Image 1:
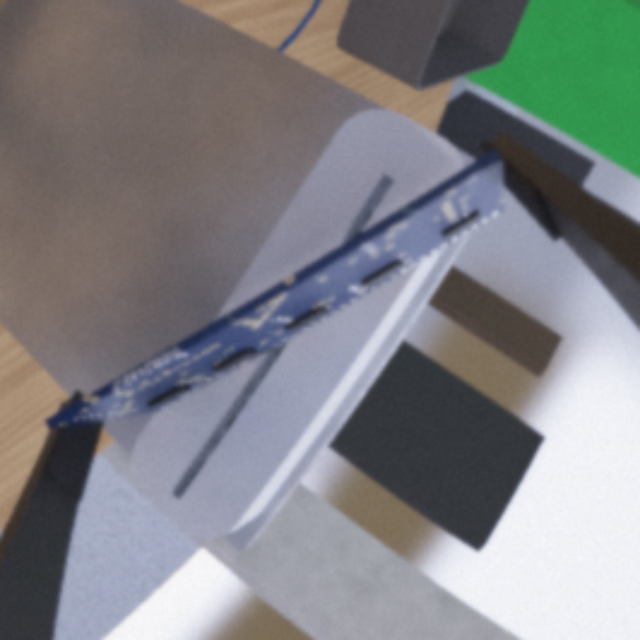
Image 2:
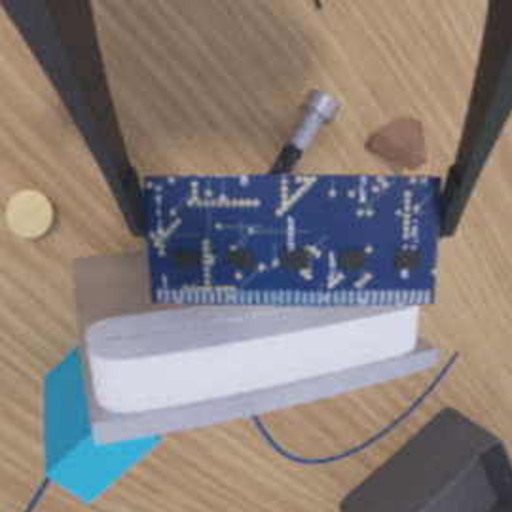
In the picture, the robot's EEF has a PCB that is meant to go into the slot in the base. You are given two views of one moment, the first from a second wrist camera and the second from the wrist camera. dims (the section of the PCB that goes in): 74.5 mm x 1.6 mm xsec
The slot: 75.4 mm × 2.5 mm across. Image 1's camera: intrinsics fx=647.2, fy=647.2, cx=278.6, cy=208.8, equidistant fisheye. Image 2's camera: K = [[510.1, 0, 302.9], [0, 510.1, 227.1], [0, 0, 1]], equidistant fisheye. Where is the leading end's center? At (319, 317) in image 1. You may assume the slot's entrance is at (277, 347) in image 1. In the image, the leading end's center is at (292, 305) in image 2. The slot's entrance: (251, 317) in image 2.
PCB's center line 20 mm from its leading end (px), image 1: (280, 313)
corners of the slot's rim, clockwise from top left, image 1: (381, 177), (392, 183), (181, 497), (172, 489)
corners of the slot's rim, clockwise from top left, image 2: (109, 336), (367, 295), (372, 298), (110, 339)
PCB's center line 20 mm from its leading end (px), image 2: (291, 229)
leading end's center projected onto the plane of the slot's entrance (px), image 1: (324, 318)
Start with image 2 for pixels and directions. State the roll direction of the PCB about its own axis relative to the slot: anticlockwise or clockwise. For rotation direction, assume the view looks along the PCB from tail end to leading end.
clockwise
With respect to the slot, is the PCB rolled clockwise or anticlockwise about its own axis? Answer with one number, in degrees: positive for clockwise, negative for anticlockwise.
26.3
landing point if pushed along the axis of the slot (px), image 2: (292, 317)
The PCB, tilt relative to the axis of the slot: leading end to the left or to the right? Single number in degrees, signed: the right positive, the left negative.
0.1
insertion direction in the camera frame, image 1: [0.34, 0.18, 0.92]
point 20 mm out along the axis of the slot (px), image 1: (233, 349)
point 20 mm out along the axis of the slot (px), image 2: (249, 242)
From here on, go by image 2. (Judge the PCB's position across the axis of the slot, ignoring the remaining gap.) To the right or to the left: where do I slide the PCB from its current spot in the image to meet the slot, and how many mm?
To the left, 10.6 mm
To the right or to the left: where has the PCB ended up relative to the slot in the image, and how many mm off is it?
To the right, 10.6 mm
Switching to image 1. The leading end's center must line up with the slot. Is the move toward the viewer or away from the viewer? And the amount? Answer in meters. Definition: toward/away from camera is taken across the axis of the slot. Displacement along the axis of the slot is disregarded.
0.0091 m away
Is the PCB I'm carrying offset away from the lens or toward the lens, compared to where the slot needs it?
It's offset toward the lens.
